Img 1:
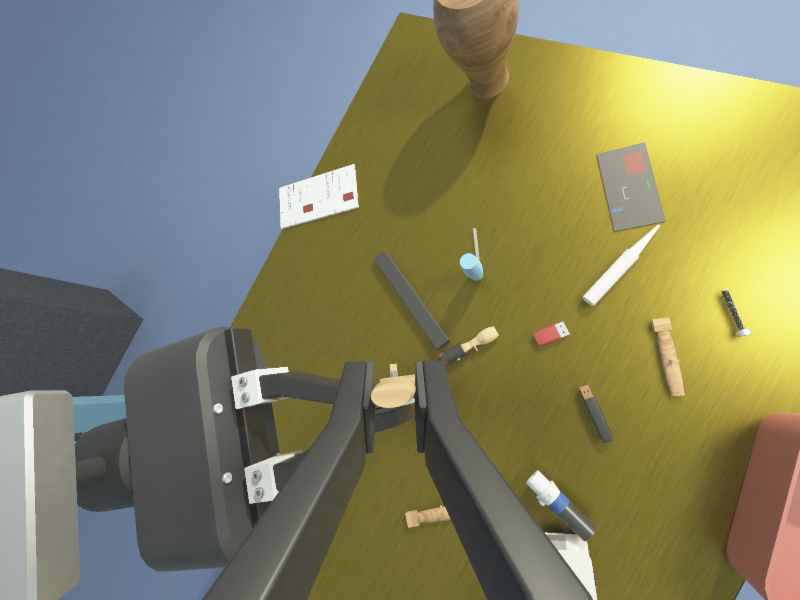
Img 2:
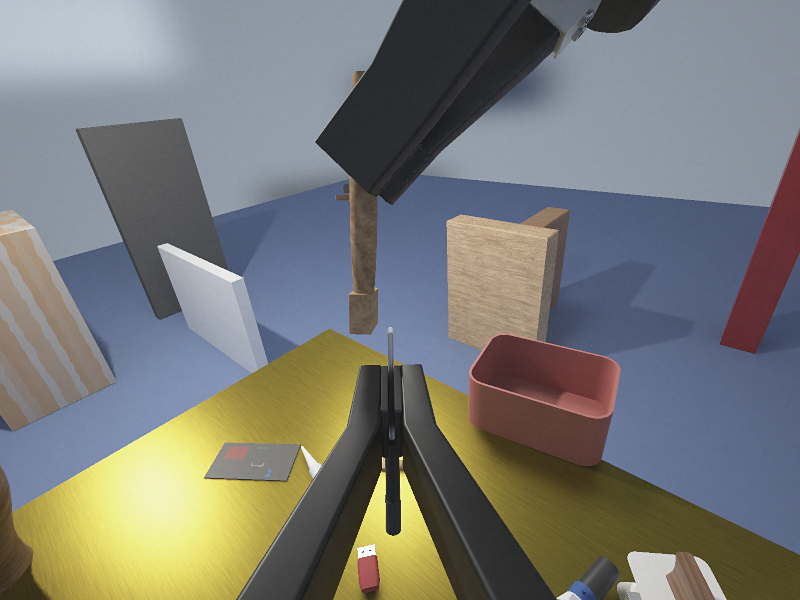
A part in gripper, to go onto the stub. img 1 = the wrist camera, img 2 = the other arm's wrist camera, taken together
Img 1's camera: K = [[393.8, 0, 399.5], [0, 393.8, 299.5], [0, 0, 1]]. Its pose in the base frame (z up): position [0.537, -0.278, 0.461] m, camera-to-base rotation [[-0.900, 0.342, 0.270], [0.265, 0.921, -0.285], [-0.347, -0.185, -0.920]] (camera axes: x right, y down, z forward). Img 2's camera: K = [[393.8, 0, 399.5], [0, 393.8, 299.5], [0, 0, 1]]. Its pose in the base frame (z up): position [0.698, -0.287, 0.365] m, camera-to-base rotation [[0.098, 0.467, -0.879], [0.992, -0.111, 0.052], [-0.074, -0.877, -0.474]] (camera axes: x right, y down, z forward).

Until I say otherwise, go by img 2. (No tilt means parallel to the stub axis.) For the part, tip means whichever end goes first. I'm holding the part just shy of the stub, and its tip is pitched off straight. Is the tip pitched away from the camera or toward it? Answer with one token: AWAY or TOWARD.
AWAY
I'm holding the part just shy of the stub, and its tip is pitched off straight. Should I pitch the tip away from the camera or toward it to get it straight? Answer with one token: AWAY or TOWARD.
TOWARD
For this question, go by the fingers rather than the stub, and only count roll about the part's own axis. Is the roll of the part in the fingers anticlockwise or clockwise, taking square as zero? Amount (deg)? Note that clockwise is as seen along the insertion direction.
6° anticlockwise
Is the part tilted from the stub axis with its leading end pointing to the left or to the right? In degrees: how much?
1° left
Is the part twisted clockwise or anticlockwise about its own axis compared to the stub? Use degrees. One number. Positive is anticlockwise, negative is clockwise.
-6
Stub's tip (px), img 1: (404,402)
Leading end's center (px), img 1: (399,384)
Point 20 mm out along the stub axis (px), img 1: (406,405)
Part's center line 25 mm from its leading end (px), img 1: (397,386)
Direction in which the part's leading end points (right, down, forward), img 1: [0.03, 0.17, 0.98]
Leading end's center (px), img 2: (364,328)
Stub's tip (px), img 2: (390,329)
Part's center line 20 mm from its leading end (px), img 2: (364,263)
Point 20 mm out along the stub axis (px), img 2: (389,264)
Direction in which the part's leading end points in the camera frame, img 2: [-0.01, 0.98, 0.18]
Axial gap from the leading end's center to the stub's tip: 0.5 mm
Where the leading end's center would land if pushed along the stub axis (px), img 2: (364,330)
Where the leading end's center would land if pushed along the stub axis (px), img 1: (399,384)
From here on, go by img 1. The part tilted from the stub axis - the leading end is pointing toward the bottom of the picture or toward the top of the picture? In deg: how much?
2° up
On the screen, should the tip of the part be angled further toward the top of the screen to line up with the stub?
No
